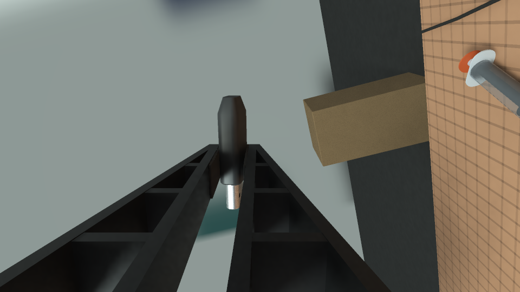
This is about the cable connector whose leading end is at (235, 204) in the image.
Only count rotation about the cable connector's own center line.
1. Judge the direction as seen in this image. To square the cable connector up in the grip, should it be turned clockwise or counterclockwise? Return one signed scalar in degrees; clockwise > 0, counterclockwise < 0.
-13
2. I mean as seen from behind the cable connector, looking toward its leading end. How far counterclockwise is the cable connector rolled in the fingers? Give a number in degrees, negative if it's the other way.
-13
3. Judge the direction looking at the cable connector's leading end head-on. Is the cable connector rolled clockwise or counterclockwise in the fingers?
counterclockwise
